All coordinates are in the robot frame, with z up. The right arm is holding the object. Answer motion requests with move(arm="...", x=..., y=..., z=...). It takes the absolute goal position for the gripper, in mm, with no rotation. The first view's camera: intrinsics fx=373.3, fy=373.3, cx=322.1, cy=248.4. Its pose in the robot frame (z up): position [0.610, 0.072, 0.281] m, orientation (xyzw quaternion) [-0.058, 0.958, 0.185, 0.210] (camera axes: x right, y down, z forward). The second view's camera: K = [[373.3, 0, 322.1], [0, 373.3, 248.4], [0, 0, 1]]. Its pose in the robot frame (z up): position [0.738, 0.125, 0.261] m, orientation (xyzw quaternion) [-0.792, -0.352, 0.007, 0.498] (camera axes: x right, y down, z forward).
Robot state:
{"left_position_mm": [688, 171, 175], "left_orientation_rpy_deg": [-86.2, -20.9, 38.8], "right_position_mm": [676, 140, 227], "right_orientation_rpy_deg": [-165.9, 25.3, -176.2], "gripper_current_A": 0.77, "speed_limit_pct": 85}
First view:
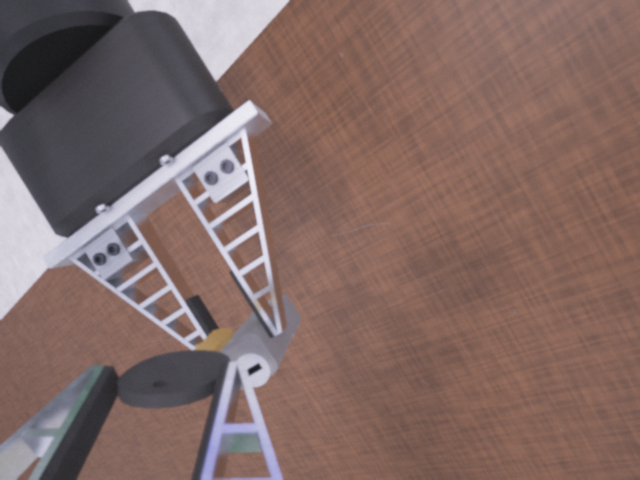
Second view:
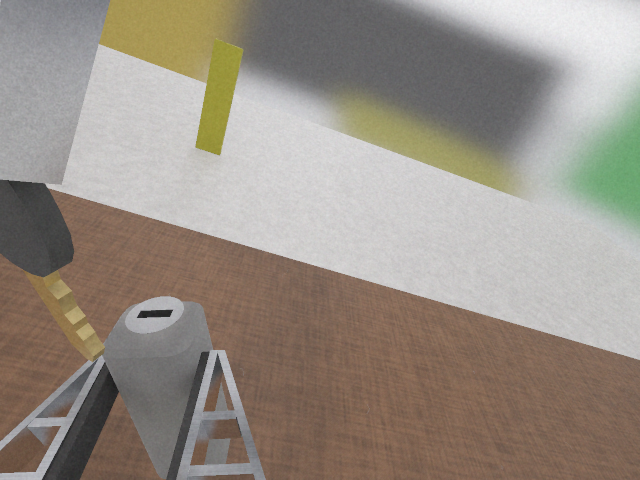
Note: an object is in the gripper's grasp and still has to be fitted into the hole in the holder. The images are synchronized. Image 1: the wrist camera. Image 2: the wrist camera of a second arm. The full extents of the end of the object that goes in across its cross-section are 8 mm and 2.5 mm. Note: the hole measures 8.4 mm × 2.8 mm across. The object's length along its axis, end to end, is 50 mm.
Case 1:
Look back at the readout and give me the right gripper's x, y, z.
[676, 140, 227]
